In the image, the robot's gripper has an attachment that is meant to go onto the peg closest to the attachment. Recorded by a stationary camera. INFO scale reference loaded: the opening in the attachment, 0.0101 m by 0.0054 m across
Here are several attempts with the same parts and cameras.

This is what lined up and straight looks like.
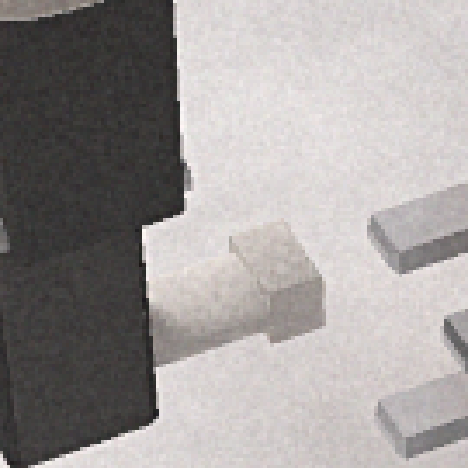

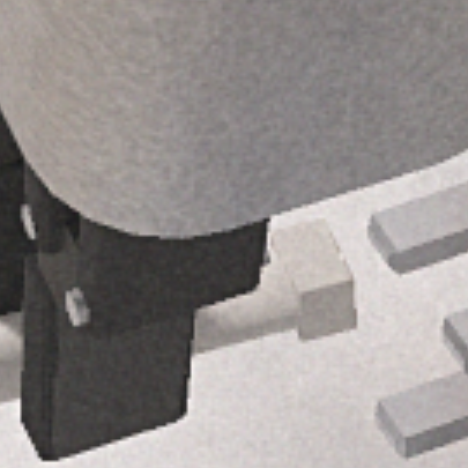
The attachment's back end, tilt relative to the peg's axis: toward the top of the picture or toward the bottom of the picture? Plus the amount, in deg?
Up, 4.2 degrees
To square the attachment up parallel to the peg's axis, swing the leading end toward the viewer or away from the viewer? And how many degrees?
Away, 4.9 degrees
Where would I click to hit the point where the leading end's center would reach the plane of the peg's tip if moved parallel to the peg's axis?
(378, 259)
